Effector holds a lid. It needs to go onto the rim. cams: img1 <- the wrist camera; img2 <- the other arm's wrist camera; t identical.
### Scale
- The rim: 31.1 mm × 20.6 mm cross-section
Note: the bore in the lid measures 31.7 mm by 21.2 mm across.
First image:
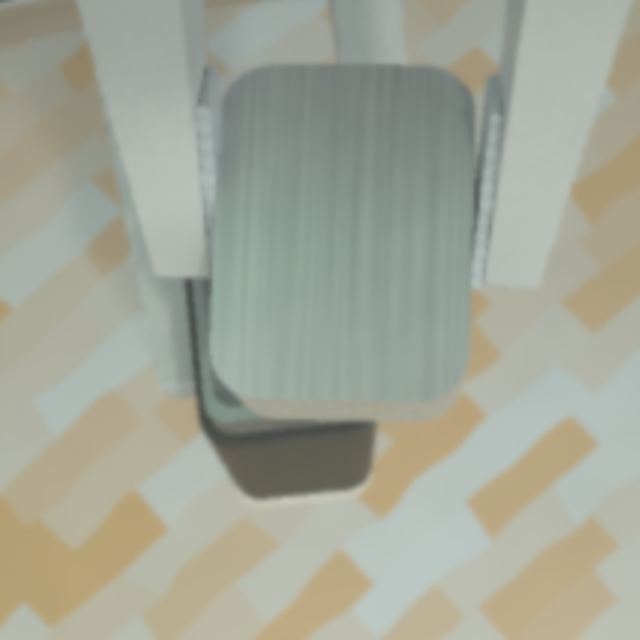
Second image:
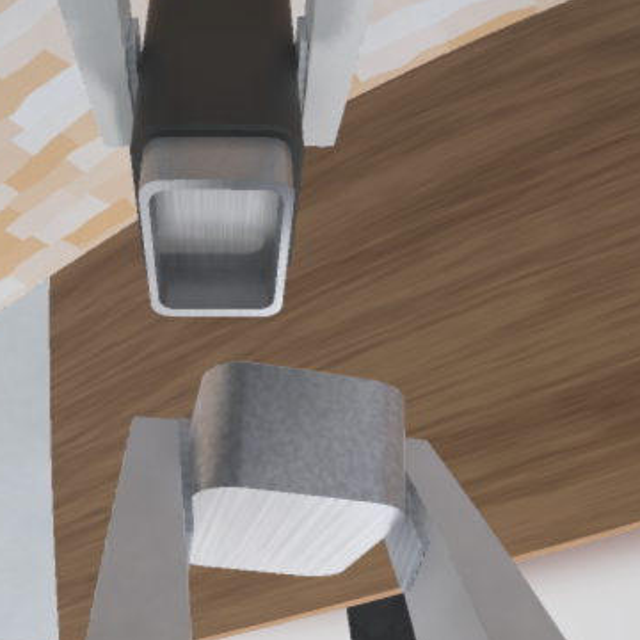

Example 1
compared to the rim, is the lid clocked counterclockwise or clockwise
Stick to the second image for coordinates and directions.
clockwise

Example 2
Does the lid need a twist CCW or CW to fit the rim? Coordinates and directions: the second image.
It needs a 7.8° twist CCW.

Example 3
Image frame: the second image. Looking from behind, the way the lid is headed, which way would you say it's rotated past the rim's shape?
Clockwise.

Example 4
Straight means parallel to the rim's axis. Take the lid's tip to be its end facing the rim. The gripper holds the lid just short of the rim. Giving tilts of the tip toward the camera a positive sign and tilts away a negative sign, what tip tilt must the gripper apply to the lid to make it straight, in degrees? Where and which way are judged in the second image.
-3.1°

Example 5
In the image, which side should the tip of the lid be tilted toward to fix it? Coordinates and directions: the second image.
Left

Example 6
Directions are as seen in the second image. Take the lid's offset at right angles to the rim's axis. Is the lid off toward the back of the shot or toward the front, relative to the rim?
Toward the back

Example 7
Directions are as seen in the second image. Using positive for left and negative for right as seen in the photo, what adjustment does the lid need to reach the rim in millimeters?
+8.9 mm

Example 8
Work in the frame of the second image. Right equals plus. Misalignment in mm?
8.9 mm

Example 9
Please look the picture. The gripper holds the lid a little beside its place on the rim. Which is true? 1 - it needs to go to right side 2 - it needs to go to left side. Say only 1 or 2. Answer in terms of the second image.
2
